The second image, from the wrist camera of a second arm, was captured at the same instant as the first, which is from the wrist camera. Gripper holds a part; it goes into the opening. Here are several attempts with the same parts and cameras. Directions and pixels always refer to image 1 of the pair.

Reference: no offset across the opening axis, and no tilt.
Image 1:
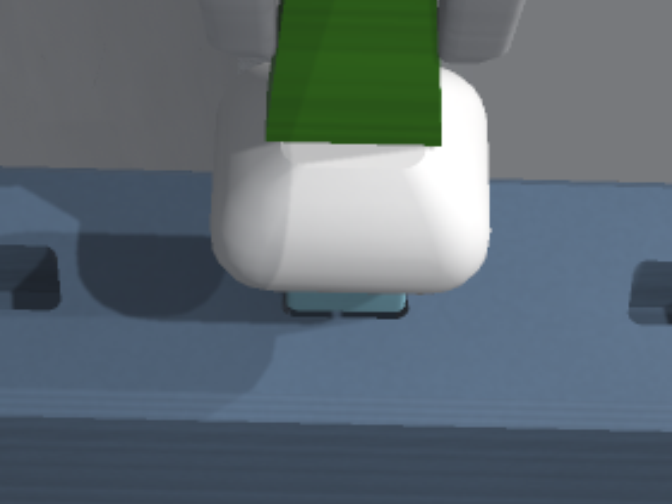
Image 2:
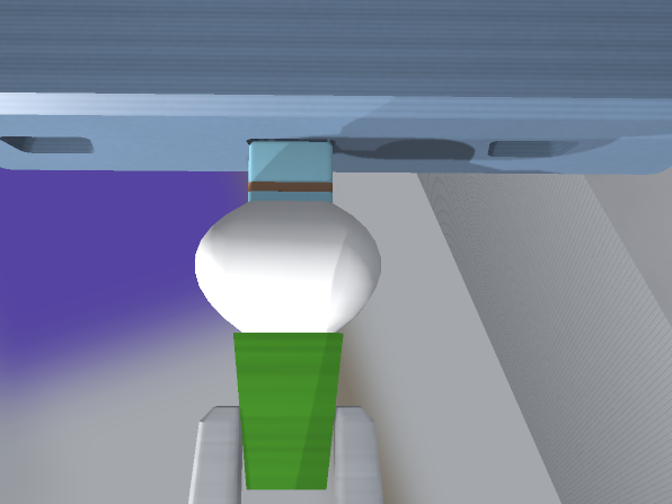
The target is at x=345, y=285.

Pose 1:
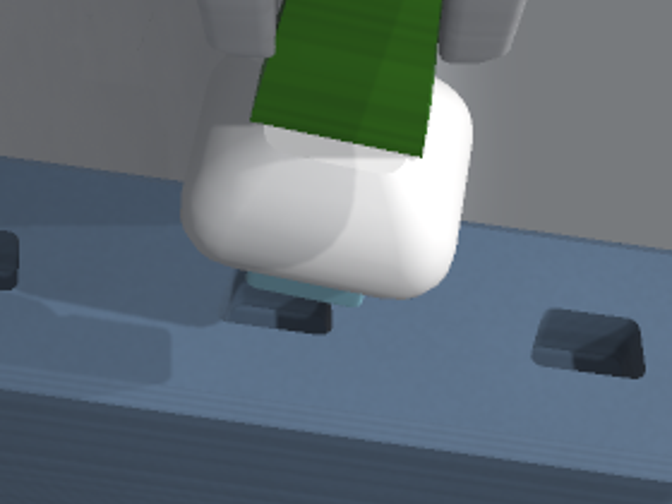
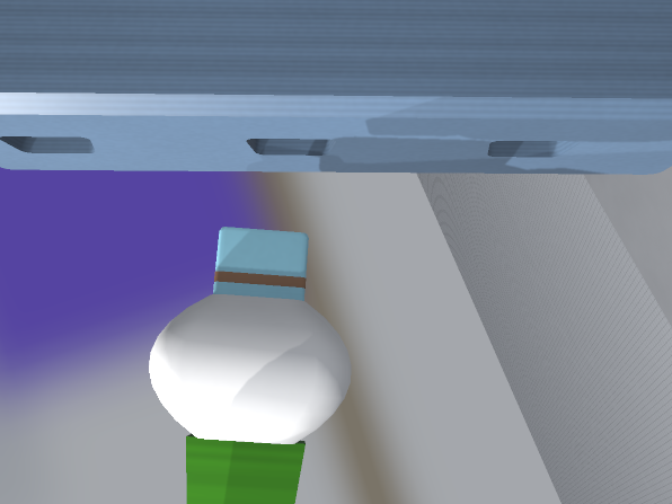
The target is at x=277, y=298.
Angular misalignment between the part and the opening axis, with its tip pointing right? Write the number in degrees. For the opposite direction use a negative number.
-4
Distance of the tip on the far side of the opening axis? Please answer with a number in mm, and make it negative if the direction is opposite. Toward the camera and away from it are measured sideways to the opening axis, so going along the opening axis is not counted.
-3.5
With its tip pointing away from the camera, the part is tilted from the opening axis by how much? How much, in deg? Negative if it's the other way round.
1
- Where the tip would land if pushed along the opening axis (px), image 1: x=302, y=336

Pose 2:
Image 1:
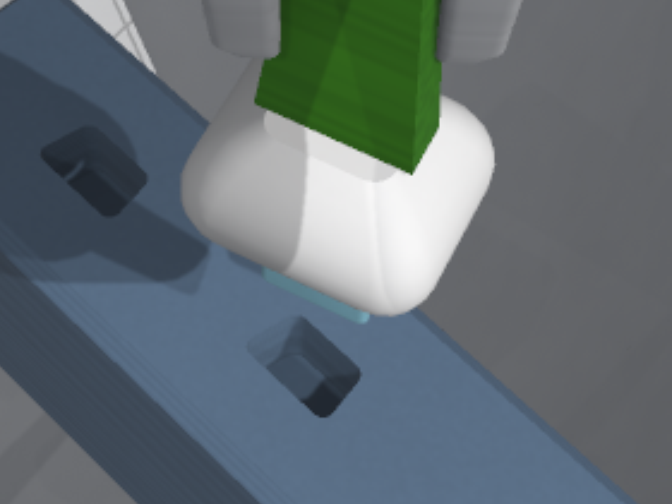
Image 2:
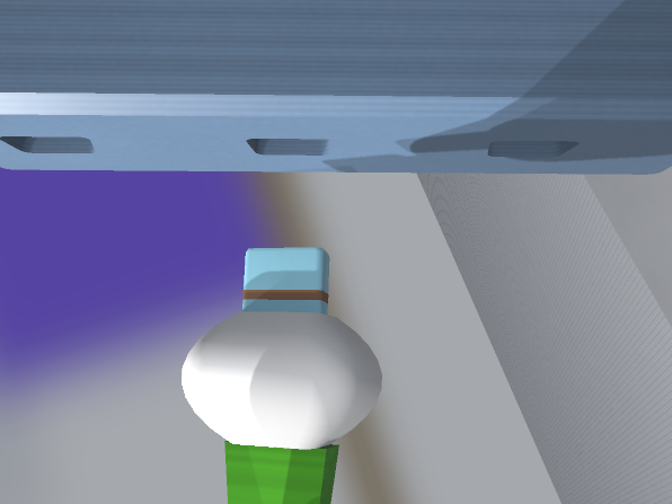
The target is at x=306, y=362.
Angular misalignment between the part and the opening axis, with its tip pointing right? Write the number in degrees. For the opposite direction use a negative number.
-2
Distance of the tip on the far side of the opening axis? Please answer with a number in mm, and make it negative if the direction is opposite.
1.3
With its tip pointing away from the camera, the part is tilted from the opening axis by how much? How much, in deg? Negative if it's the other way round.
1
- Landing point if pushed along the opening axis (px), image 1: x=321, y=350

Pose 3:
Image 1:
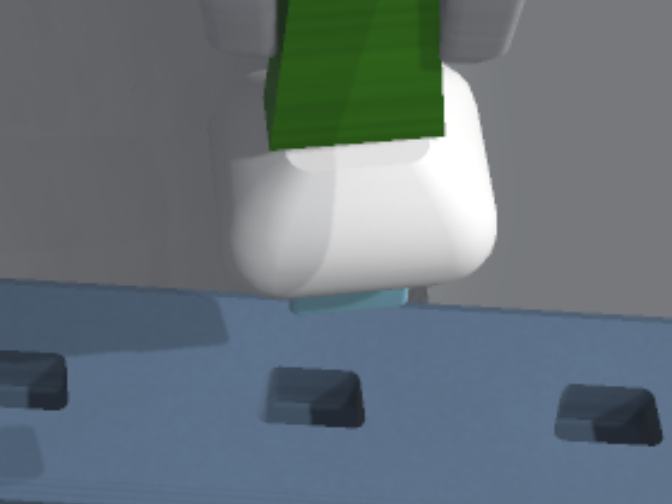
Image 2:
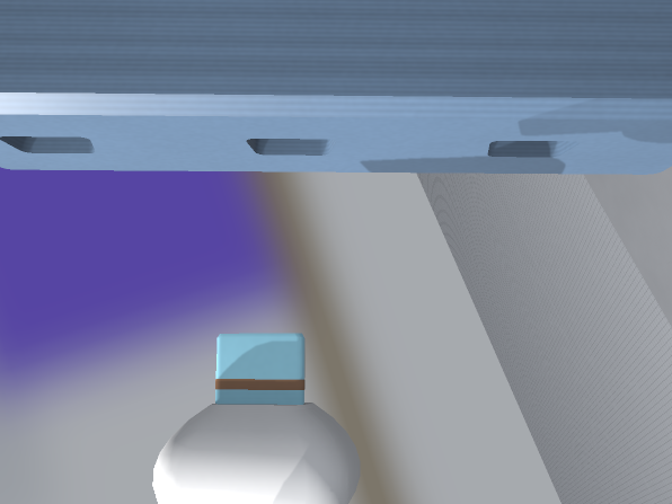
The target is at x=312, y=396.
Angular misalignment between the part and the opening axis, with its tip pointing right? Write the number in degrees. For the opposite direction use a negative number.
0
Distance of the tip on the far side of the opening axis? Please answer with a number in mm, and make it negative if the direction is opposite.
-0.9
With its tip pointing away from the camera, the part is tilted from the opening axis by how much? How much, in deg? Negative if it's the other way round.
0
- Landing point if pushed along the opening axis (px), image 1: x=339, y=406

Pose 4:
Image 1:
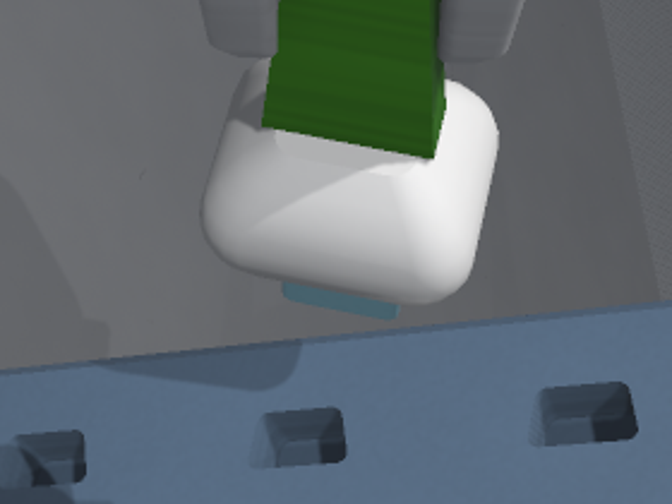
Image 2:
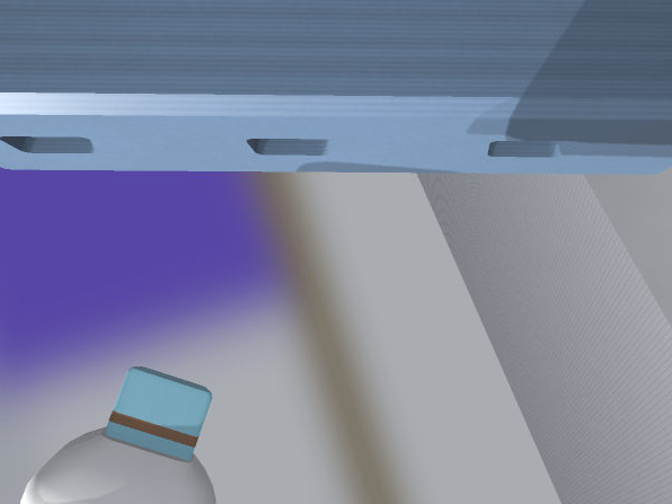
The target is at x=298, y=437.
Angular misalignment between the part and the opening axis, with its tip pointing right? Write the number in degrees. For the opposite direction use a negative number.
-18
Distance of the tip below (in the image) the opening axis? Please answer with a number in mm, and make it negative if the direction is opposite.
-0.4
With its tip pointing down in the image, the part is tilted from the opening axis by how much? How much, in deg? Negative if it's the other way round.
1
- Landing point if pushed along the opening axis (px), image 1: x=425, y=417

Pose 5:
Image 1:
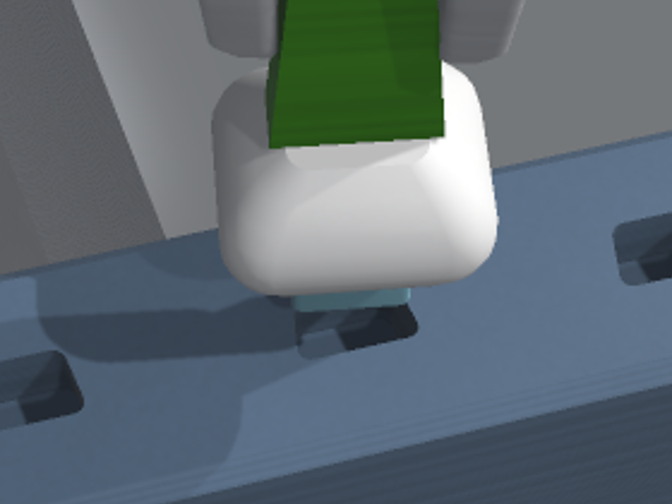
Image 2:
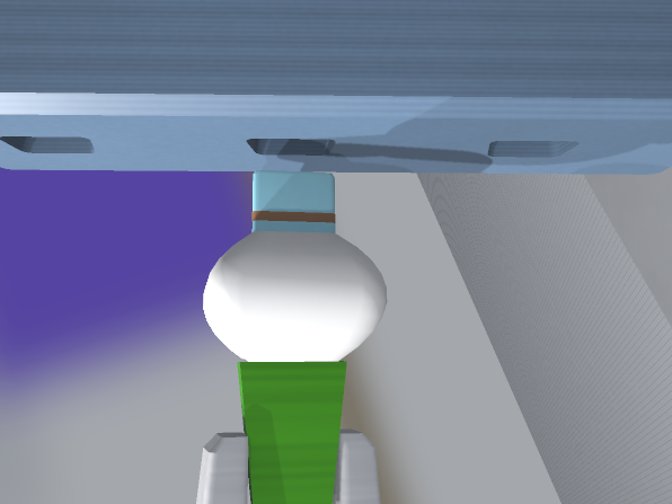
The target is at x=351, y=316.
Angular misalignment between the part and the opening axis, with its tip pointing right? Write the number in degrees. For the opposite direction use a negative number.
1
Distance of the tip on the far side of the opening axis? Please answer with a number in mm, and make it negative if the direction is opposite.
1.4
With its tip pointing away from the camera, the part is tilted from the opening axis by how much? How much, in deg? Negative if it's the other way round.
-1
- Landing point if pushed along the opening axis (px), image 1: x=346, y=300
